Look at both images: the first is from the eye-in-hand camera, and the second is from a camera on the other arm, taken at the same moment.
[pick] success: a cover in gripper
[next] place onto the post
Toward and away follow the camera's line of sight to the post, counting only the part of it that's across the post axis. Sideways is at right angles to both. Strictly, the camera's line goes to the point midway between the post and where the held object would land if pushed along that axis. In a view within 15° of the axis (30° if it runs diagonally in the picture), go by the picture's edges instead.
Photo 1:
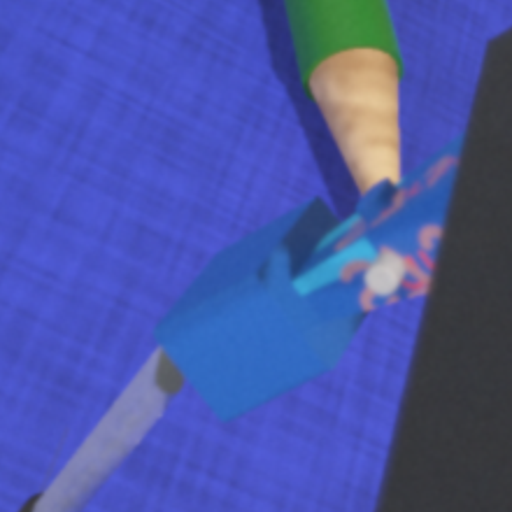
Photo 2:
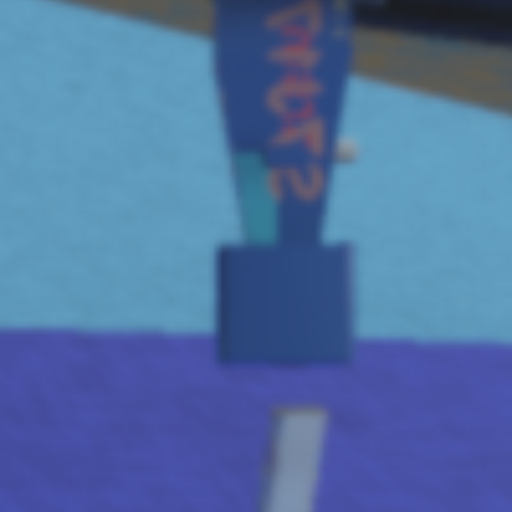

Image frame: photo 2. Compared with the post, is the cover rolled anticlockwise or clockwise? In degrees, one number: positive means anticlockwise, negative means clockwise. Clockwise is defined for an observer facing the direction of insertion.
-22
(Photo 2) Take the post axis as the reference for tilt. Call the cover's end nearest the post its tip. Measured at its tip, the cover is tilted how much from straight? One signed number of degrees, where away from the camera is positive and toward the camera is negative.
-17°
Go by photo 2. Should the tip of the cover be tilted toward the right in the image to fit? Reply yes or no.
no
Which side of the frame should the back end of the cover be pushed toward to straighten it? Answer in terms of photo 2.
Right
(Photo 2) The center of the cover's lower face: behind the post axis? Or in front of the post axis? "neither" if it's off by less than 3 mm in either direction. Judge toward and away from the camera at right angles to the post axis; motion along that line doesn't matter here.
neither
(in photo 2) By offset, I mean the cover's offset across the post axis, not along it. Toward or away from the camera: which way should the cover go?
Toward the camera
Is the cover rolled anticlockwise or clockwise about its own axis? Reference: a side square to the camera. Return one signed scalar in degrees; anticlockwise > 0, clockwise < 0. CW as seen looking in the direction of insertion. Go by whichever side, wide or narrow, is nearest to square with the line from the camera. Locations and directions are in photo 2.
6
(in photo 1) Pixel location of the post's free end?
(172, 364)
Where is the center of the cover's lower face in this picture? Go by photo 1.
(220, 335)
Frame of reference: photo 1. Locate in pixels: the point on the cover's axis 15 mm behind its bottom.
(370, 254)
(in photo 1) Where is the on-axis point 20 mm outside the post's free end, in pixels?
(294, 212)
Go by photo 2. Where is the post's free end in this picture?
(299, 411)
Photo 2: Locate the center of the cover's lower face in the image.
(284, 364)
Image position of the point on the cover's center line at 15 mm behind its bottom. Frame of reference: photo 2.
(282, 196)
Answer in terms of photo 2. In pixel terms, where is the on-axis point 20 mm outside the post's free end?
(333, 191)
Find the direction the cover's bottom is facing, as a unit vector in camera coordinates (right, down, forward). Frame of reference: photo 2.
[0.01, 1.00, 0.00]
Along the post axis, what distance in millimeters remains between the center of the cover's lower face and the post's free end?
3.7 mm
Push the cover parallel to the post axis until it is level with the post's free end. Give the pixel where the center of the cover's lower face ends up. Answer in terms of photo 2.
(278, 404)
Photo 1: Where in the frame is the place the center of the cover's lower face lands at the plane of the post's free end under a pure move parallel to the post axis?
(199, 361)
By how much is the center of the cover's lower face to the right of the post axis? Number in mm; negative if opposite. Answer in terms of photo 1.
1.4
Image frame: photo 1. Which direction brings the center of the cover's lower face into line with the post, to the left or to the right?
left
